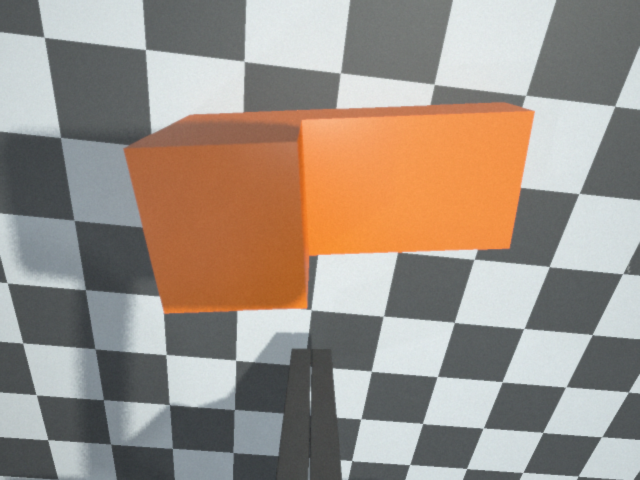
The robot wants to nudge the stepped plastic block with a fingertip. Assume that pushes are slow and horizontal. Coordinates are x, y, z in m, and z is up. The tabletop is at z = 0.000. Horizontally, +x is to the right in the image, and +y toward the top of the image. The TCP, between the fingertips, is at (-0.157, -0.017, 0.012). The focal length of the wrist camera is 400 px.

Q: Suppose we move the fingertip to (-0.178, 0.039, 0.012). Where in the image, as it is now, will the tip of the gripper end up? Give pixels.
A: (213, 181)

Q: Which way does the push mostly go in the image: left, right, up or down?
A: up

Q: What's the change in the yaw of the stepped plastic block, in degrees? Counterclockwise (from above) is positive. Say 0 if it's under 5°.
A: -38
